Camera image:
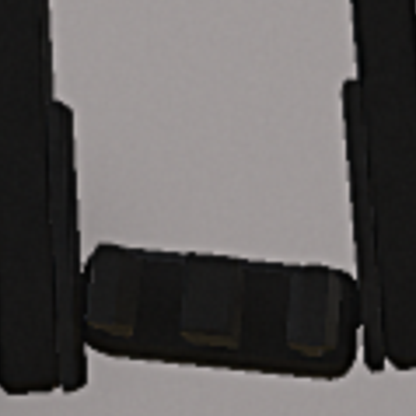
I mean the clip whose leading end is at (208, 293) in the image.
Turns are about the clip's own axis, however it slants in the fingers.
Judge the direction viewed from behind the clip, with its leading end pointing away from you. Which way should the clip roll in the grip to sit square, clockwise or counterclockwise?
clockwise
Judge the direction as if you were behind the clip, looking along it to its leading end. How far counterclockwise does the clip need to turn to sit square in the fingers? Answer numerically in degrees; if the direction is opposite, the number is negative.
-9
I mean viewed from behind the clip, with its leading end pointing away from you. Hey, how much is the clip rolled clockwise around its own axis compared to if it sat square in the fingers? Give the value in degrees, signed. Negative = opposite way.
-9
